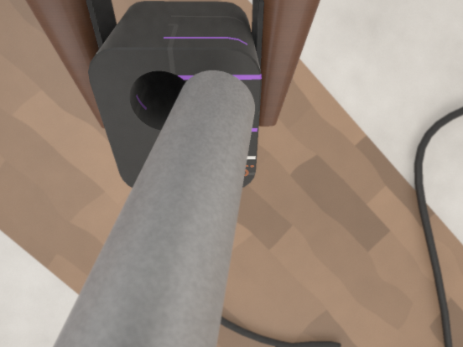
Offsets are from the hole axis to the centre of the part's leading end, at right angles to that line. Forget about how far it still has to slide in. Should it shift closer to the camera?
No
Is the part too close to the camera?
Yes.
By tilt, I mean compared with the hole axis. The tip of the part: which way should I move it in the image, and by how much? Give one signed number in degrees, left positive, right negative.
9.3°
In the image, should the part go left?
Yes
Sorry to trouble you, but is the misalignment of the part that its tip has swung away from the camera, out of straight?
No
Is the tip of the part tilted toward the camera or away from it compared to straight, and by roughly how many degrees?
Toward the camera, 4.4°
